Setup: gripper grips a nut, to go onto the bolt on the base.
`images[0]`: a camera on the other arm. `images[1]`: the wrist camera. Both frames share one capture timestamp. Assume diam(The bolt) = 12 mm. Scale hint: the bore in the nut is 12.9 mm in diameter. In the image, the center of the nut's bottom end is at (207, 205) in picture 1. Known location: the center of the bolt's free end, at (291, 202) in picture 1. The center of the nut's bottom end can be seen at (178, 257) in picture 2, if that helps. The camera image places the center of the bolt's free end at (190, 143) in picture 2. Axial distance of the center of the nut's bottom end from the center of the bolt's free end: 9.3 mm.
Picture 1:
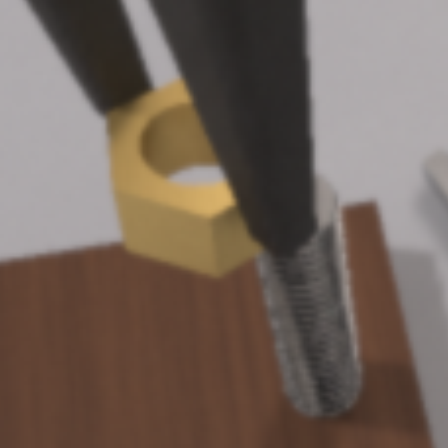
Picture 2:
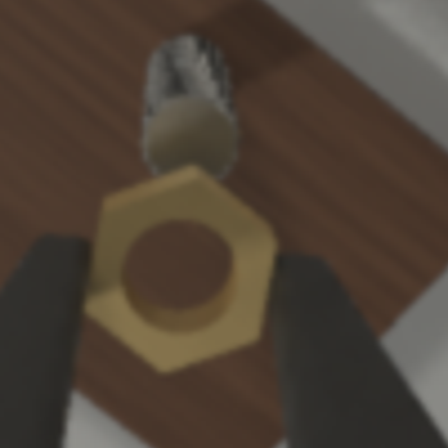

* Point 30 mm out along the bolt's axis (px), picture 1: (260, 22)
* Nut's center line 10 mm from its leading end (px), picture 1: (199, 143)
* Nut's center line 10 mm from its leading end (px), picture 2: (179, 276)
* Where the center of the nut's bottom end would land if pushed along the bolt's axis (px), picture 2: (178, 233)
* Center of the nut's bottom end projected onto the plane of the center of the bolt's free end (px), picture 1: (220, 253)
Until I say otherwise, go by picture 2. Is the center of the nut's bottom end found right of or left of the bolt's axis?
Left
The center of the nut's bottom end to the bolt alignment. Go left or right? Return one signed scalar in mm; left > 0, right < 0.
-1.9
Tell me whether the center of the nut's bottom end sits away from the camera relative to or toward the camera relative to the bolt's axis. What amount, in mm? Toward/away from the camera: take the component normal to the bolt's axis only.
Away, 11.3 mm
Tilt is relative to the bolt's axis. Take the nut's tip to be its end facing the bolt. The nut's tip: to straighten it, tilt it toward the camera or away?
Toward, by 5.6°.
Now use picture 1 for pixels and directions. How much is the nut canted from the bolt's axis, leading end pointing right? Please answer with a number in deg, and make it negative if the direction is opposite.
-4.8
